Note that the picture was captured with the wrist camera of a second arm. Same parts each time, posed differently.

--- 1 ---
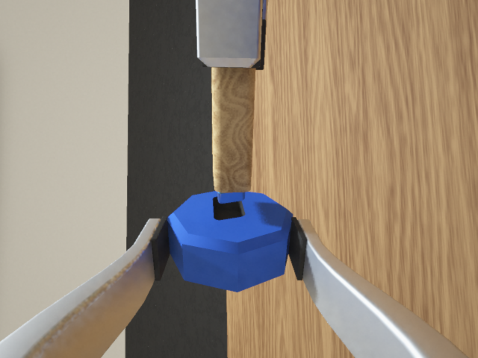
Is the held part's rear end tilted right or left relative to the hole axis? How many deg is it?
0.0 degrees

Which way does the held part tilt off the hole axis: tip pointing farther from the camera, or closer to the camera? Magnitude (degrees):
0.0 degrees

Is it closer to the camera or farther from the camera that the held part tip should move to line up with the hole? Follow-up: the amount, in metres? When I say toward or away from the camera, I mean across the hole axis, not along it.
0.0000 m

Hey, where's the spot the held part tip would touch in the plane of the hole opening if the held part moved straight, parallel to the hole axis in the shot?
(229, 207)

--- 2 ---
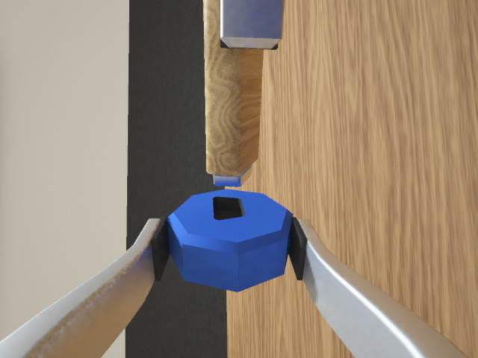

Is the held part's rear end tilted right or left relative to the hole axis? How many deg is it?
0.0 degrees

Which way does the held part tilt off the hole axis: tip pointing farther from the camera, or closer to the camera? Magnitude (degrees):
0.0 degrees

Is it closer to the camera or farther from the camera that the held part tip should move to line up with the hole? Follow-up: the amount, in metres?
closer, 0.0018 m

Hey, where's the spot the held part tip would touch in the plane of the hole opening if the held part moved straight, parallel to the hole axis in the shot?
(233, 205)

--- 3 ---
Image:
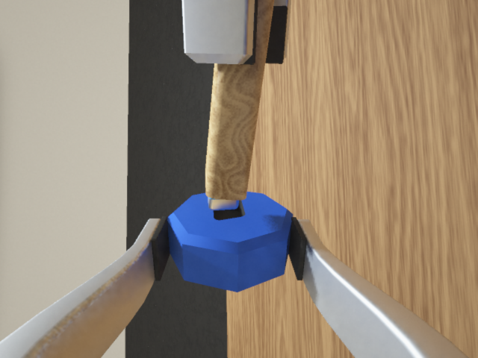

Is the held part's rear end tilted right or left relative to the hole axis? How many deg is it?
right, 5.7 degrees

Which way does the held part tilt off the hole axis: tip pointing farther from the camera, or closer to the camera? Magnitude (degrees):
closer, 0.6 degrees

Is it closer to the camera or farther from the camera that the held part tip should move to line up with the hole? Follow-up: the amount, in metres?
farther, 0.0090 m

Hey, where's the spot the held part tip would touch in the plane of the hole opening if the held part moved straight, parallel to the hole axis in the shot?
(222, 218)

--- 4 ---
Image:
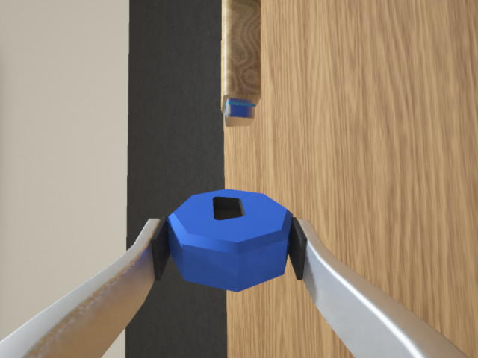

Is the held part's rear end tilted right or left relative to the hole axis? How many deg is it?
left, 0.8 degrees

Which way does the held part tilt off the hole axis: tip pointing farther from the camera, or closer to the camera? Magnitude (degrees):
closer, 20.4 degrees

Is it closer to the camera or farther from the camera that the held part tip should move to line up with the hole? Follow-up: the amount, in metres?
closer, 0.0039 m

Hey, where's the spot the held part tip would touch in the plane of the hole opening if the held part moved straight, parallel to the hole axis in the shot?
(237, 202)

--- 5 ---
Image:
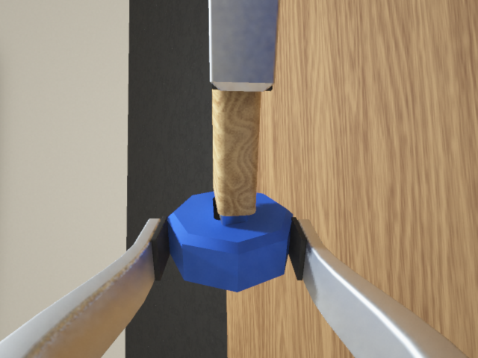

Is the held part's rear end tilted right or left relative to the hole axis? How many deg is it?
0.0 degrees

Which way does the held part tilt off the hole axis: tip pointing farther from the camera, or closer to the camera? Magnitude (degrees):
0.0 degrees

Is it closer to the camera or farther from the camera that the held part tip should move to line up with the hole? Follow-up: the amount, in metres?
farther, 0.0051 m

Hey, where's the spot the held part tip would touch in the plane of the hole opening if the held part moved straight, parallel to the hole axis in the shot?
(232, 213)

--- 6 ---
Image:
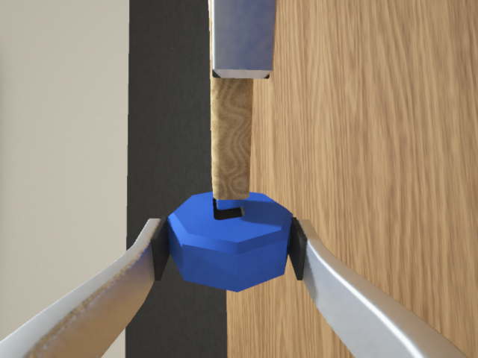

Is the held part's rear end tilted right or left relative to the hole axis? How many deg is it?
left, 0.1 degrees

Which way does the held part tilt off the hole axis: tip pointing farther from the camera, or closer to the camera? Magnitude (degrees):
farther, 0.2 degrees

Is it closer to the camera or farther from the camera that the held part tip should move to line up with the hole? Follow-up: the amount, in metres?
closer, 0.0004 m

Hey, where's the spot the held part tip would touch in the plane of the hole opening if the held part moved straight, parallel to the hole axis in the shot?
(228, 206)
